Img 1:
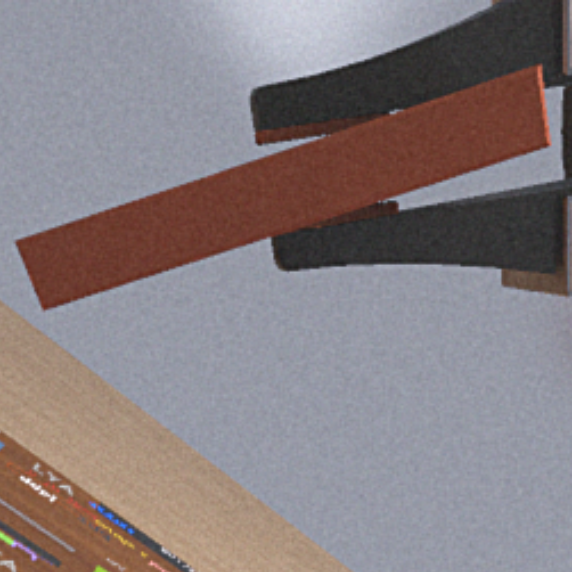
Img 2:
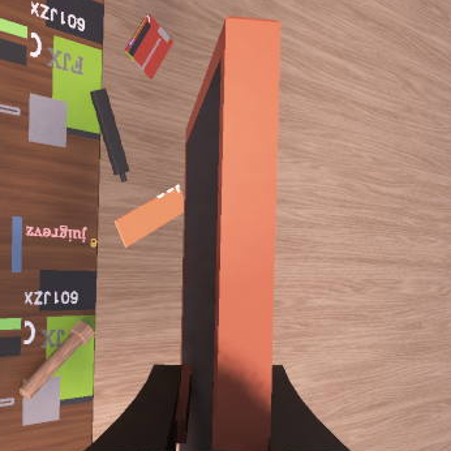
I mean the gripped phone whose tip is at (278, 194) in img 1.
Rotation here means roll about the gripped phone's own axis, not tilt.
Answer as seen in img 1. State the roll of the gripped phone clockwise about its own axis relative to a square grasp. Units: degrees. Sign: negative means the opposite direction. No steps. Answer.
-8.1
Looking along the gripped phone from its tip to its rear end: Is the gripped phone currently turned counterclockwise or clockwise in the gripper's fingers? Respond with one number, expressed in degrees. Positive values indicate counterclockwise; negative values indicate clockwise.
8.1
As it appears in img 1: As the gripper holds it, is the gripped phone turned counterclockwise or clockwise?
counterclockwise
